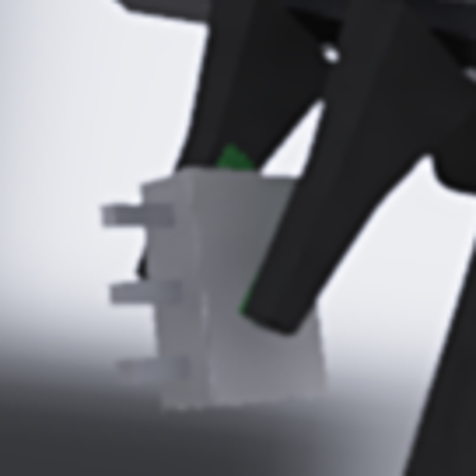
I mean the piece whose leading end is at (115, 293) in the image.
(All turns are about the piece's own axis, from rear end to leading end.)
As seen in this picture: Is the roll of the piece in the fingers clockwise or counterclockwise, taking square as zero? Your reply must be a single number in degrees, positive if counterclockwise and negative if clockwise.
19
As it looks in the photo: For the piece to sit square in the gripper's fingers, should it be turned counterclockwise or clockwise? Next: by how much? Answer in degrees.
clockwise, 19°
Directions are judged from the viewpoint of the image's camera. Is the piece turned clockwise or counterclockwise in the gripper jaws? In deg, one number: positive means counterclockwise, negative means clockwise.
19
